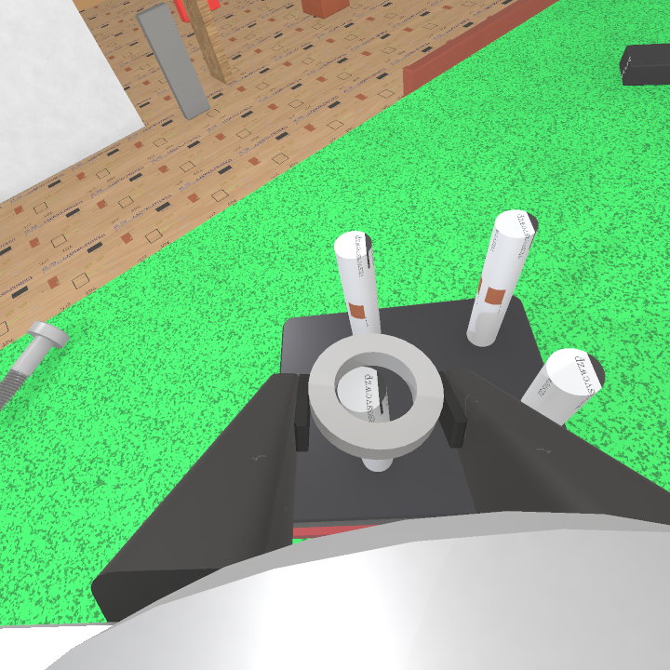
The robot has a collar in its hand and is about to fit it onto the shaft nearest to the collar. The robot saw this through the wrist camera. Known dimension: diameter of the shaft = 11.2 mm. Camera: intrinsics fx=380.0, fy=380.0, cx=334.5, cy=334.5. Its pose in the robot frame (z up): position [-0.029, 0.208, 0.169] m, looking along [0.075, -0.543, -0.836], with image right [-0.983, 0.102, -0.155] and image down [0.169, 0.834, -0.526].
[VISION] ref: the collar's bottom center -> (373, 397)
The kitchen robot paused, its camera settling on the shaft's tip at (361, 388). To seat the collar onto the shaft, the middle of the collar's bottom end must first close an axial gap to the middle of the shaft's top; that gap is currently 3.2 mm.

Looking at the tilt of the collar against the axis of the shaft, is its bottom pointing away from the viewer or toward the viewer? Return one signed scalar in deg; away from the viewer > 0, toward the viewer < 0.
-6
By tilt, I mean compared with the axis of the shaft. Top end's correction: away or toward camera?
toward
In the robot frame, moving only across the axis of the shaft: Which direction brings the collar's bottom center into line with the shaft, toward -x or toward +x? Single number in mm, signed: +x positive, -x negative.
2
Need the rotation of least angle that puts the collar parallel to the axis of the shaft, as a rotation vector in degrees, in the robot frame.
[-6, 10, 0]
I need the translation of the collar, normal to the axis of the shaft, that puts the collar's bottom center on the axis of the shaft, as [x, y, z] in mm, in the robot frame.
[2.3, -4.0, 0.0]
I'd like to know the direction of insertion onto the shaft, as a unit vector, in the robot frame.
[0.00, 0.00, -1.00]
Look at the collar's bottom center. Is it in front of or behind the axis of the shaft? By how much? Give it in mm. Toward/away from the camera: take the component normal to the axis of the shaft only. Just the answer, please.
4 mm in front
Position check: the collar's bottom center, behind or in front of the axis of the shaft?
In front
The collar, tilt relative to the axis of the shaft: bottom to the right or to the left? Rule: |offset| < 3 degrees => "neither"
Left
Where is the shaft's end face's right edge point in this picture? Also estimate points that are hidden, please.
(385, 383)
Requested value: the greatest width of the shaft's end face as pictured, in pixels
49
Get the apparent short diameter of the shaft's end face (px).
45
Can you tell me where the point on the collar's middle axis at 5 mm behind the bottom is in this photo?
(375, 385)
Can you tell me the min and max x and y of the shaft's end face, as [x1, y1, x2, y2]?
[337, 366, 386, 412]
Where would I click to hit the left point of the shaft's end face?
(337, 393)
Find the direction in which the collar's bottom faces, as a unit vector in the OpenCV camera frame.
[0.00, 0.64, 0.77]
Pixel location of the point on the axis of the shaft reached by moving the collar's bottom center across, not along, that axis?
(360, 382)
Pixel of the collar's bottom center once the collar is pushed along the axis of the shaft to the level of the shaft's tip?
(374, 403)
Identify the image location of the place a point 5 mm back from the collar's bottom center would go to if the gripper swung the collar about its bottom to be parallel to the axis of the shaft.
(371, 388)
